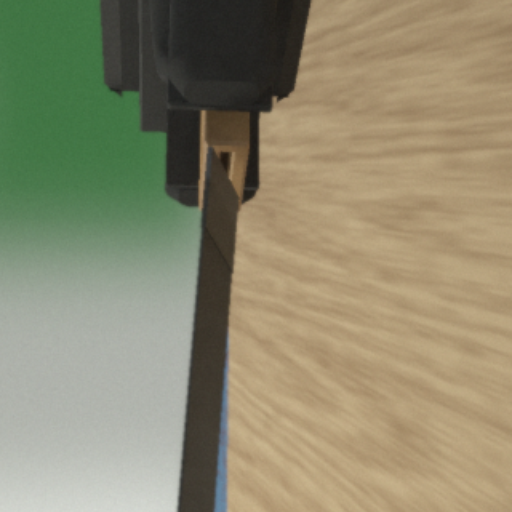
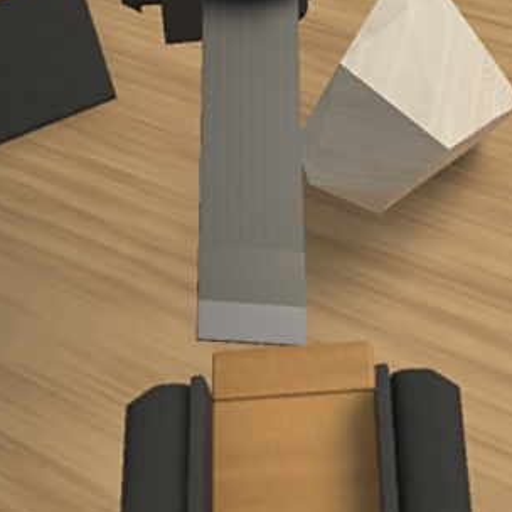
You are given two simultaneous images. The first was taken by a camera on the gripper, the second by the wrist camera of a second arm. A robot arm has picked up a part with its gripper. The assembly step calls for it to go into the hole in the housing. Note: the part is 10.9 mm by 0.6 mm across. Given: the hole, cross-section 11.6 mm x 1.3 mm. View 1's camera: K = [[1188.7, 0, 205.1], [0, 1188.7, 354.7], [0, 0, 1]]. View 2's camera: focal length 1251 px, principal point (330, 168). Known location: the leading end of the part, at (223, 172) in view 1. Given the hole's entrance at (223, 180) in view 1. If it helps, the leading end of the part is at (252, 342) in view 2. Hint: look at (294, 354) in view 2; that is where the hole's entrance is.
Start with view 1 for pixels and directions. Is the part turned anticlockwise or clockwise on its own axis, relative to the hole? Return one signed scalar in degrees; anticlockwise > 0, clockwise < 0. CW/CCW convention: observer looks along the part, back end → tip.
19
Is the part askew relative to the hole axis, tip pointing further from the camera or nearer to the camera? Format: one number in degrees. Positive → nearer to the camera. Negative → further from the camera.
1
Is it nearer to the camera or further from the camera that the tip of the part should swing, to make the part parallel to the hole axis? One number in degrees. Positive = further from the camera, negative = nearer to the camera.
1
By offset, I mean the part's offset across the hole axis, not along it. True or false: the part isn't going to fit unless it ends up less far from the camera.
False
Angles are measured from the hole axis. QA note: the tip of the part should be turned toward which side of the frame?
Left
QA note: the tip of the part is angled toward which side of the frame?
Right
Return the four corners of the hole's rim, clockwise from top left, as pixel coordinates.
(220, 153), (232, 153), (225, 206), (215, 206)
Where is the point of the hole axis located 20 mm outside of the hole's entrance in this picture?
(222, 336)
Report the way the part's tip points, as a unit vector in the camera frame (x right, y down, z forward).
[0.08, -0.92, 0.38]
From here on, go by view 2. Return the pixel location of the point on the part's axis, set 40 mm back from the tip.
(250, 7)
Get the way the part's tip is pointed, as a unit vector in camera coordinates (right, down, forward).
[0.03, 0.88, -0.47]
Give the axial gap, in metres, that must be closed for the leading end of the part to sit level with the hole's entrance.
0.001 m
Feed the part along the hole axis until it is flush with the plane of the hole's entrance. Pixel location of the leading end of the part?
(252, 357)
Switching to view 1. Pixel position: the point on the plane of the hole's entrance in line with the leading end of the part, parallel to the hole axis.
(223, 161)
